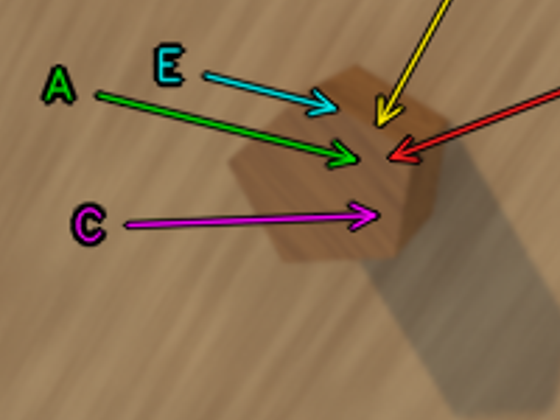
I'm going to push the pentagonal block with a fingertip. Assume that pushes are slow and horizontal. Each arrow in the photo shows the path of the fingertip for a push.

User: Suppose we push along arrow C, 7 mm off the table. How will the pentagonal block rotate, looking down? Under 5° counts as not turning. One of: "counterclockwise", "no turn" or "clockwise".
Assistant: counterclockwise
